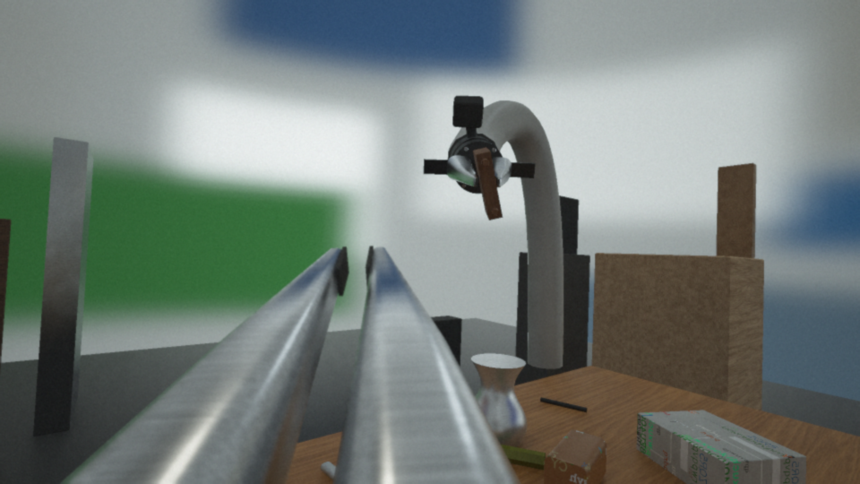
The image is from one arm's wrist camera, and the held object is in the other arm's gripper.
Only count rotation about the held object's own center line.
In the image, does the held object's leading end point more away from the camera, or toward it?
toward
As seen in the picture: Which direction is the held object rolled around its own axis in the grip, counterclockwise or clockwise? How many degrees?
counterclockwise, 15°
